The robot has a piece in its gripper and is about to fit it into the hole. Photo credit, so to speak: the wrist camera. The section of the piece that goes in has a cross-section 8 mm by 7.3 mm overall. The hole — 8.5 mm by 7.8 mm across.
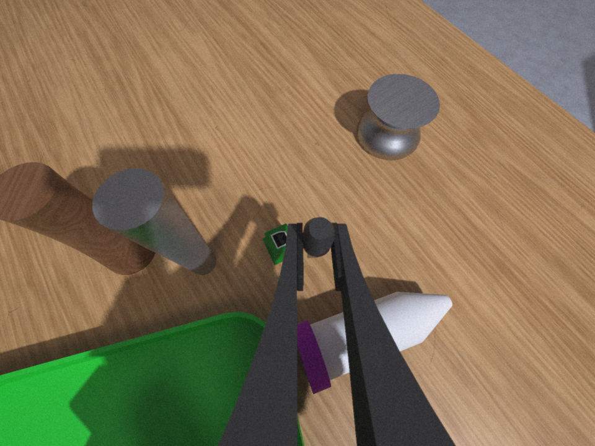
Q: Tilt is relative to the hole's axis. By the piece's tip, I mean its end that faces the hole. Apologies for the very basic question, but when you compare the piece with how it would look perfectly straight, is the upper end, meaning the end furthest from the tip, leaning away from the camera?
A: No

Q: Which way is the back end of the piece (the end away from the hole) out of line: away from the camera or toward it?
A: Toward it

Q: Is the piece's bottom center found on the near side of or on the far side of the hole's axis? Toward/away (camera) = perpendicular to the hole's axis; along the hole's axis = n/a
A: near side

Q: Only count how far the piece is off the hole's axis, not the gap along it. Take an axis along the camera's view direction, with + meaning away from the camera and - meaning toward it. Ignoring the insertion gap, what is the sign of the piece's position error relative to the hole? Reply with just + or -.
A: -

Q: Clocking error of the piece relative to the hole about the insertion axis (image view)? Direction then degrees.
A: CW 26 deg

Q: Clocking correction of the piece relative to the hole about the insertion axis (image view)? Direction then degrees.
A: CCW 26 deg

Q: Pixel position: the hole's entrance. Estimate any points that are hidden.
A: (280, 238)

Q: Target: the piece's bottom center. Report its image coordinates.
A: (314, 249)

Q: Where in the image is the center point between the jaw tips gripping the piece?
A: (316, 230)

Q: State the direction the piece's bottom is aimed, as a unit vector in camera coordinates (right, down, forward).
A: [0.00, 0.32, 0.95]

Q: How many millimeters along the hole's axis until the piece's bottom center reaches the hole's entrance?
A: 41.4 mm

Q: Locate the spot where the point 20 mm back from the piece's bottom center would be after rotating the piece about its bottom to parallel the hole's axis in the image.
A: (318, 234)

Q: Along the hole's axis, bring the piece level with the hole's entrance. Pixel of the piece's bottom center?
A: (309, 269)

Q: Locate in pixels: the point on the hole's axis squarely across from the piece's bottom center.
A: (277, 210)
